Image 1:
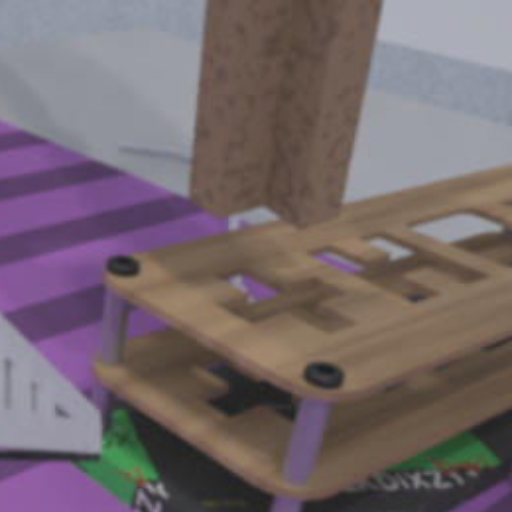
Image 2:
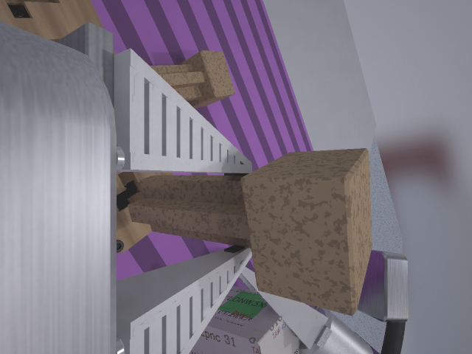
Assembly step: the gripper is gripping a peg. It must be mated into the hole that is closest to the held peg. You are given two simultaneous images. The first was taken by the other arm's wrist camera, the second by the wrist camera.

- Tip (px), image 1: (267, 193)
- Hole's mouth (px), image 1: (283, 298)
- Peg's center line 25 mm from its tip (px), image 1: (288, 48)
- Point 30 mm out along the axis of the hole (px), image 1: (323, 138)
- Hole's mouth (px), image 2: (135, 193)
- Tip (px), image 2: (151, 203)
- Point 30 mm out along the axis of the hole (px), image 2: (166, 188)
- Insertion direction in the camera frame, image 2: [-0.77, 0.12, 0.62]
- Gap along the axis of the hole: 19.3 mm
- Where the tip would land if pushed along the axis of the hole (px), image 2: (132, 205)
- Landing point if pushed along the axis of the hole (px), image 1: (244, 293)
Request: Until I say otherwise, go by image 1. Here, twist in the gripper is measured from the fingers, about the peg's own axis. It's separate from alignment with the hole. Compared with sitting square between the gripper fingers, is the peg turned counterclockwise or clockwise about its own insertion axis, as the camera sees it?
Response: Counterclockwise
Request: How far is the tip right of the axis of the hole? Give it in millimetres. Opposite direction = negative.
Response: -7.3
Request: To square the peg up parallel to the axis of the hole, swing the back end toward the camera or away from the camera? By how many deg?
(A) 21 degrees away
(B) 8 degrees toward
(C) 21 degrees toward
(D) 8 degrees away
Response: D
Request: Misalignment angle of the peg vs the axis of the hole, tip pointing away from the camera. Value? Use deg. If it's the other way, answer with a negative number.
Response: 8
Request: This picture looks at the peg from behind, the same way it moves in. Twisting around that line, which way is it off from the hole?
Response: Clockwise.
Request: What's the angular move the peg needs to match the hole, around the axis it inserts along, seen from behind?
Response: 10 degrees counterclockwise
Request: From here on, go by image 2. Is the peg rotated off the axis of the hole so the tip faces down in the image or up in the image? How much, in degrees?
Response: Up, 7 degrees
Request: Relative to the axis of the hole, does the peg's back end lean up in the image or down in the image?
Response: Down
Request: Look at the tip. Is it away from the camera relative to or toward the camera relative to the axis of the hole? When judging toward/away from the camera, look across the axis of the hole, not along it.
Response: Toward
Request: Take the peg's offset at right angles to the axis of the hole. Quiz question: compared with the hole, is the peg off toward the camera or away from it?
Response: Toward it
